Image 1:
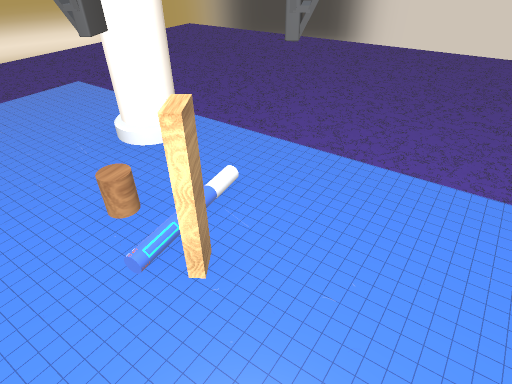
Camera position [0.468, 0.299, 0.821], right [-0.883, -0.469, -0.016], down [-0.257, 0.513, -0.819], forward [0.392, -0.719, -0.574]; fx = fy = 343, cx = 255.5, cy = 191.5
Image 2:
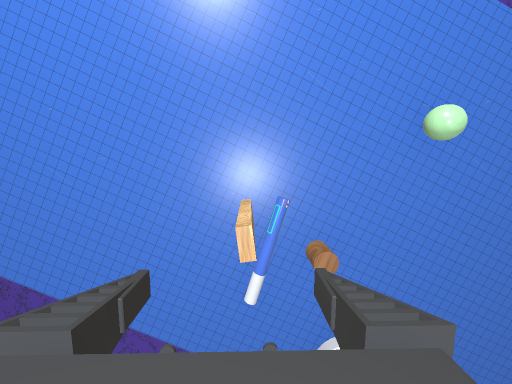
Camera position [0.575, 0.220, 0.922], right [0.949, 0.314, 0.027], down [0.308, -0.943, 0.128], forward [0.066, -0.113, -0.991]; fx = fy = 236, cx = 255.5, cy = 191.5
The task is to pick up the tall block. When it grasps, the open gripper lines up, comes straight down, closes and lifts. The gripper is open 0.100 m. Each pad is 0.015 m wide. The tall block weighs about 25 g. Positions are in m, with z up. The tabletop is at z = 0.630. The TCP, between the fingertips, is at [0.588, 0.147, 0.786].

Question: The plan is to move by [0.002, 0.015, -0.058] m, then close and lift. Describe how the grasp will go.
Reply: It's held firmly, and lifts cleanly.
